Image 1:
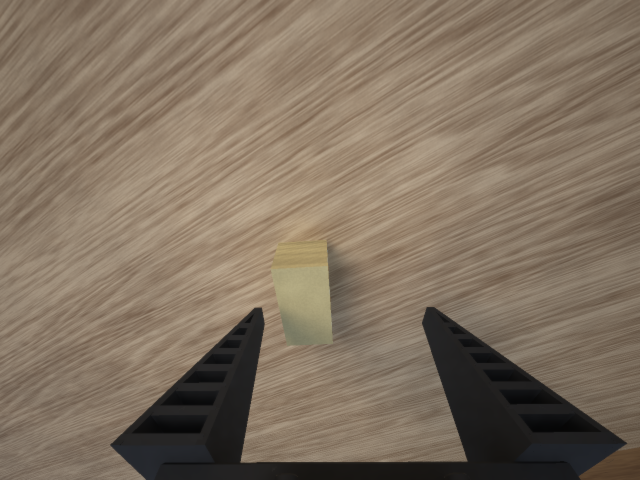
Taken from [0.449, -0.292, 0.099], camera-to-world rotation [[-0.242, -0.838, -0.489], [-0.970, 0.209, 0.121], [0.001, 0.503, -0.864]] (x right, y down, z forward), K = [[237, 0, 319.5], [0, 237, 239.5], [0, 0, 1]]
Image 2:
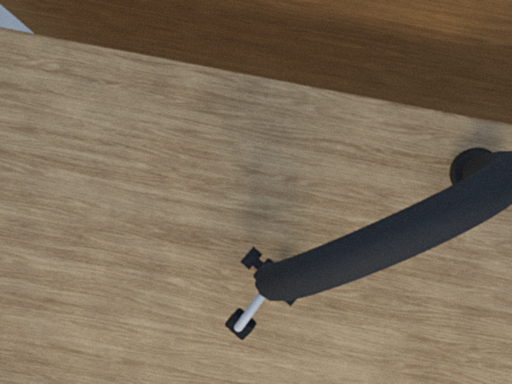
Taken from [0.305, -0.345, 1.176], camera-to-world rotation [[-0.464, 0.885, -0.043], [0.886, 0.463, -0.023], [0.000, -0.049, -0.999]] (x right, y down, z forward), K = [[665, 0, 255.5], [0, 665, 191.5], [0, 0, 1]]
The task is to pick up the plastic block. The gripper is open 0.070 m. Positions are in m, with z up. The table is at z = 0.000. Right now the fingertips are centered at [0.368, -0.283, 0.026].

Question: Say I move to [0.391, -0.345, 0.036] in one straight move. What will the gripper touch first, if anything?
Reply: Nothing

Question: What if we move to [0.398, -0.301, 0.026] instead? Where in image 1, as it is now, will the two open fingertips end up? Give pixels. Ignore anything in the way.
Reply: [281, 251] and [473, 250]

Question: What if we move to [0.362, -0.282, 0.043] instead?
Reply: [258, 361] and [439, 360]

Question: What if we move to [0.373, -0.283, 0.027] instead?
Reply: [258, 309] and [424, 308]

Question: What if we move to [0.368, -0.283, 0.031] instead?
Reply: [263, 325] and [431, 324]

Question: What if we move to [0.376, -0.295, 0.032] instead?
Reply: [283, 307] and [461, 307]

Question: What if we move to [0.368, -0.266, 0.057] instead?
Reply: [197, 398] and [409, 397]

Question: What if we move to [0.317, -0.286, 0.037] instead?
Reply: [301, 401] and [442, 401]
